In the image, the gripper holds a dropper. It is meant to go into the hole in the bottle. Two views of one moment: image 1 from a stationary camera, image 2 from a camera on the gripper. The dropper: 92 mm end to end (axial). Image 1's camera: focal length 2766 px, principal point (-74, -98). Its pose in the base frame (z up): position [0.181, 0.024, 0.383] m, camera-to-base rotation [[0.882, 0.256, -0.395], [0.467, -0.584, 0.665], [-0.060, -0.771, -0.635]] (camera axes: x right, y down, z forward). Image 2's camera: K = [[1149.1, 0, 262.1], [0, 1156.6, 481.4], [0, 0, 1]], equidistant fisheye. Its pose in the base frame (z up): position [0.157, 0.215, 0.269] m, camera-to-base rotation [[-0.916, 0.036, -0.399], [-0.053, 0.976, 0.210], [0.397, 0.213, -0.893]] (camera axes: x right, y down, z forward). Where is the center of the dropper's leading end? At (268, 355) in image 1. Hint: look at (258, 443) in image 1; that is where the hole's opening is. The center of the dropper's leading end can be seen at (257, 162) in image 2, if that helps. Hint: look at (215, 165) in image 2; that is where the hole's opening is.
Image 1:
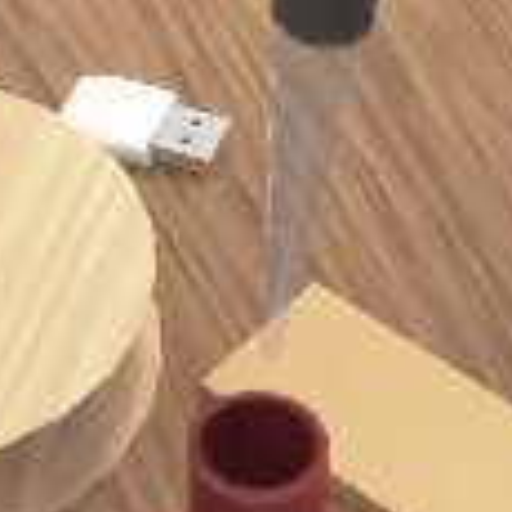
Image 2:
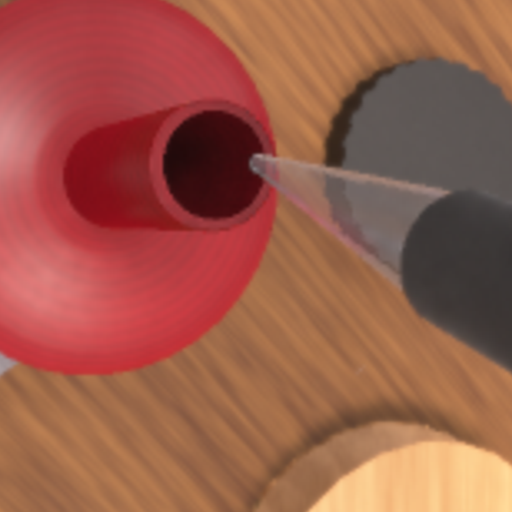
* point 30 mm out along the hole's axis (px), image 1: (263, 251)
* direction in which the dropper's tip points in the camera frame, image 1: [-0.06, 0.86, 0.50]
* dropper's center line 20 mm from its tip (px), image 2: (336, 199)
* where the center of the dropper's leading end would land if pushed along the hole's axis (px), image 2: (208, 167)
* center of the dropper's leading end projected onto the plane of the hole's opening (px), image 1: (266, 443)
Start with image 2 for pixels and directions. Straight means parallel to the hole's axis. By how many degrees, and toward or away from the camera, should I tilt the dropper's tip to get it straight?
4 degrees, toward the camera.
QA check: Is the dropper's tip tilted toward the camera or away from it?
The tip is tilted 4° away from the camera.
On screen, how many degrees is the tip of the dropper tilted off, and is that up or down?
11°, up
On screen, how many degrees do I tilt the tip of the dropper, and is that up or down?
11°, down
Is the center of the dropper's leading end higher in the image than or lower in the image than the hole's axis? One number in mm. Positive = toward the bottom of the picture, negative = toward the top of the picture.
0.2
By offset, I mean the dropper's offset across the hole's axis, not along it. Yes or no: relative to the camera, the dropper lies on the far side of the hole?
No
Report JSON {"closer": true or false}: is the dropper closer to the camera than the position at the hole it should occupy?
{"closer": true}
